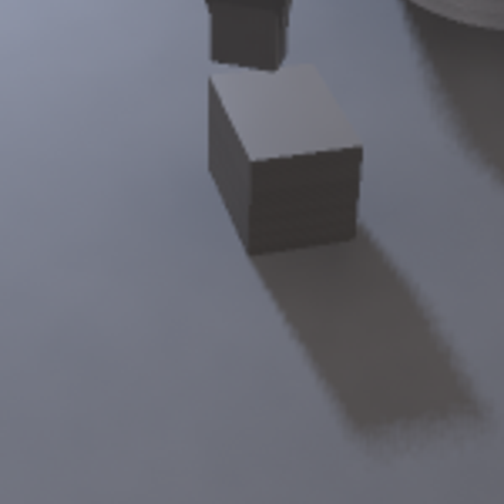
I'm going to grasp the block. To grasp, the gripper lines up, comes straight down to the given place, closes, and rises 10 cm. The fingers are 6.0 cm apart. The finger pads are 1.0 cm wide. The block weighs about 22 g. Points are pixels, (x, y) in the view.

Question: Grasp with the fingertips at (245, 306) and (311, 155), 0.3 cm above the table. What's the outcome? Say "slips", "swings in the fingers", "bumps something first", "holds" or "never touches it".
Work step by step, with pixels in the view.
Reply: Way in: a finger hits the block at (293, 69).
Answer: bumps something first
